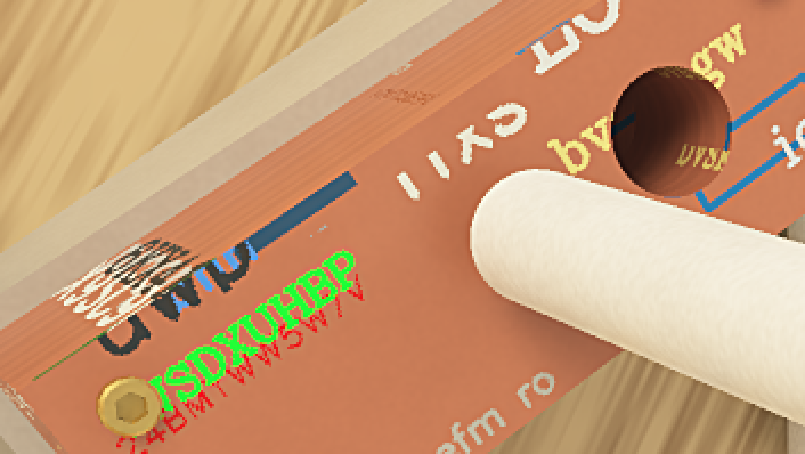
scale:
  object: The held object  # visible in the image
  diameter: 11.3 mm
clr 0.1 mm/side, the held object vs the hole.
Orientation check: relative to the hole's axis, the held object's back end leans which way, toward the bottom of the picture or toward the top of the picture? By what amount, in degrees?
Down, 2°
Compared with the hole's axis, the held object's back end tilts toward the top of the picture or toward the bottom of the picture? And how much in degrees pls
Down, 2°
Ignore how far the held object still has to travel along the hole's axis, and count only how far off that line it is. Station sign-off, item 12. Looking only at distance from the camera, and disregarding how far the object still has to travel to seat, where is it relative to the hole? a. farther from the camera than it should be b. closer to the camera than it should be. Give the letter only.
b
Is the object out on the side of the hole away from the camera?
No
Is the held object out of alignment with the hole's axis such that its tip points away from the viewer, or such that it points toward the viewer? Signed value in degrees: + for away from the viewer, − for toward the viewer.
-1
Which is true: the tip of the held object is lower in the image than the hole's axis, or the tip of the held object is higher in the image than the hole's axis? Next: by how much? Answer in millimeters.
Lower, 10.9 mm
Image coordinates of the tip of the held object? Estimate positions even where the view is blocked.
x=537, y=237
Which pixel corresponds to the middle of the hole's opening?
x=672, y=132
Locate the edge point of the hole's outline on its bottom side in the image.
x=662, y=196
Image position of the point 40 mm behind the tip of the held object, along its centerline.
x=758, y=316
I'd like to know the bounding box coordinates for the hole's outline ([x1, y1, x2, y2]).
[611, 66, 732, 197]
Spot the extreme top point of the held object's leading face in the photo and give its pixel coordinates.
x=549, y=170
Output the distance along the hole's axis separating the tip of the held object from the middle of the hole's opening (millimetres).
5.5 mm
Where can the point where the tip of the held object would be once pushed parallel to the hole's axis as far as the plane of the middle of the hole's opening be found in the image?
x=513, y=231
